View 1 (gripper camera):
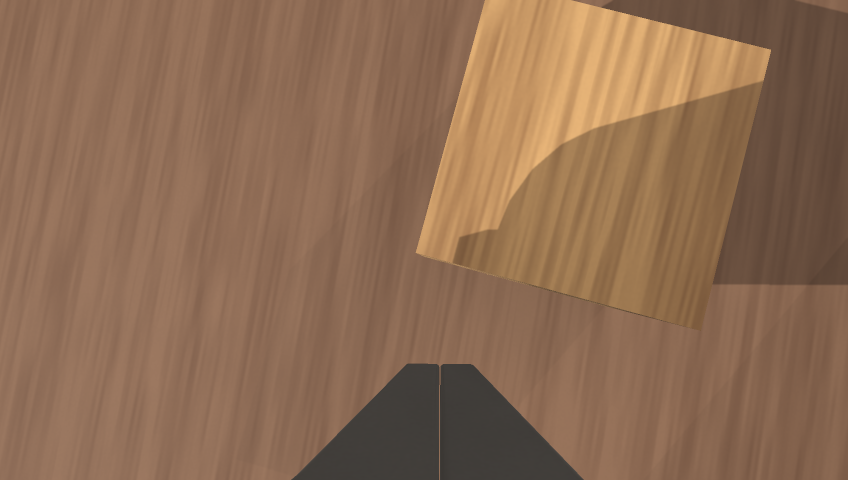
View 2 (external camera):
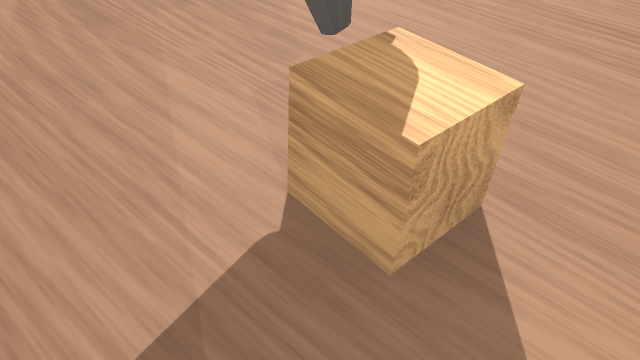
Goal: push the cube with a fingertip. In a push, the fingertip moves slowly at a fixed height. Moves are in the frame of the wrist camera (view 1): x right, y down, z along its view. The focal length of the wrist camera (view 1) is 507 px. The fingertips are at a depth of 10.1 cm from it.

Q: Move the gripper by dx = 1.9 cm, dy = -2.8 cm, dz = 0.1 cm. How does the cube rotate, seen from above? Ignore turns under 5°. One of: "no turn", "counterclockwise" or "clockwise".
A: no turn

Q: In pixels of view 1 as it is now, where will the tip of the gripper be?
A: [532, 235]

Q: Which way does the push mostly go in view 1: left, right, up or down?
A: up

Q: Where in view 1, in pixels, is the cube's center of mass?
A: [559, 176]

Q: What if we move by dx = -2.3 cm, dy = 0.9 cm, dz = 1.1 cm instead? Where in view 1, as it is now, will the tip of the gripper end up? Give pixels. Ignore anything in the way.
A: [333, 405]
